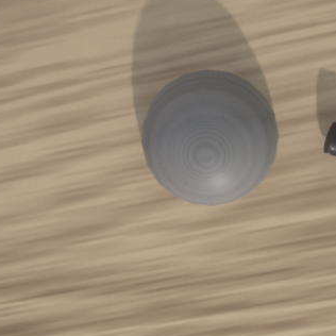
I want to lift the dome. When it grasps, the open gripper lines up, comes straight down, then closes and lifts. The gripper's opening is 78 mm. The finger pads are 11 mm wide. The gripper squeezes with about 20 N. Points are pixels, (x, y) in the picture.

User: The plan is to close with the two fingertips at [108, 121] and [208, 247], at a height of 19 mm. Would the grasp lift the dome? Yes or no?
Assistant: No
